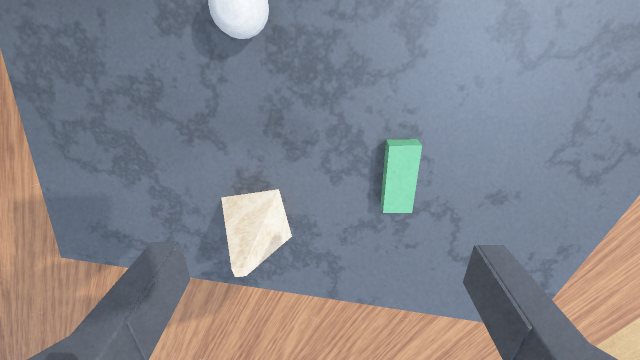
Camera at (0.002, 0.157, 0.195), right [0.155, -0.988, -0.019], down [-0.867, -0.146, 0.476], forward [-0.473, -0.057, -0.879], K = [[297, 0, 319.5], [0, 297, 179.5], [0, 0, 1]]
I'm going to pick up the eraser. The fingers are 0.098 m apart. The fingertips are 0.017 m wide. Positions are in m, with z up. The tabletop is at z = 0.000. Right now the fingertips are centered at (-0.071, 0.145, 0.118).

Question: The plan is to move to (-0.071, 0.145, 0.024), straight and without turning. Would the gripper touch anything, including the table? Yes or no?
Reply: No

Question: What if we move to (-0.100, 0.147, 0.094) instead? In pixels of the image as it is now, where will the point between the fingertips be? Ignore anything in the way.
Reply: (311, 271)
